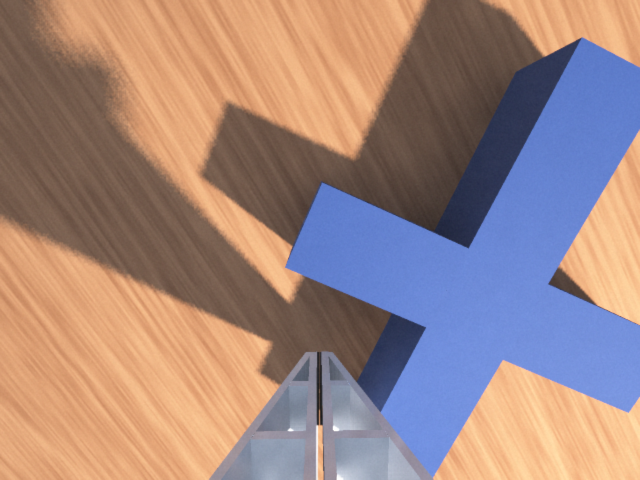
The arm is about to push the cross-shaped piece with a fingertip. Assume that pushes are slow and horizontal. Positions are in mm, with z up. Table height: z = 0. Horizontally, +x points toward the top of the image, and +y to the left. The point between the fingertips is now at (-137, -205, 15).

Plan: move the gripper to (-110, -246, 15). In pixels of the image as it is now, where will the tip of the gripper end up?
(435, 300)

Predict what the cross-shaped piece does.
It slides along with almost no turn.

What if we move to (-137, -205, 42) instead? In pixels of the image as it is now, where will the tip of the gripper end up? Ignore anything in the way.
(319, 423)
